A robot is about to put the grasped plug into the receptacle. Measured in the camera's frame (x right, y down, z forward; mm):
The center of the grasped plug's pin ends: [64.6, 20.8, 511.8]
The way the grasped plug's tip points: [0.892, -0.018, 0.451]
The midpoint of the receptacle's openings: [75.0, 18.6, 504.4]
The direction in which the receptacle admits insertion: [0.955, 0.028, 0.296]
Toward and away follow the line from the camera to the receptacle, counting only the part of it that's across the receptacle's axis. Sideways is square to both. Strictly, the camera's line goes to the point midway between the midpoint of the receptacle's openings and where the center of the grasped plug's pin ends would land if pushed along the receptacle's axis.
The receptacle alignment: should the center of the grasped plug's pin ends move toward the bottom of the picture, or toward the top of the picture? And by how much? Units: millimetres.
Up, 2.1 mm

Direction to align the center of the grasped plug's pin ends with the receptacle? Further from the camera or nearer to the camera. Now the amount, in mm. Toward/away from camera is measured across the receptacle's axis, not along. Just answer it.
Nearer, 10.2 mm

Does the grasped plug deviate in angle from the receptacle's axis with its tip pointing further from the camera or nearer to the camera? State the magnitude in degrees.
Further, 10 degrees

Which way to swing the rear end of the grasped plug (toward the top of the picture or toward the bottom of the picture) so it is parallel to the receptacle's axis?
Up
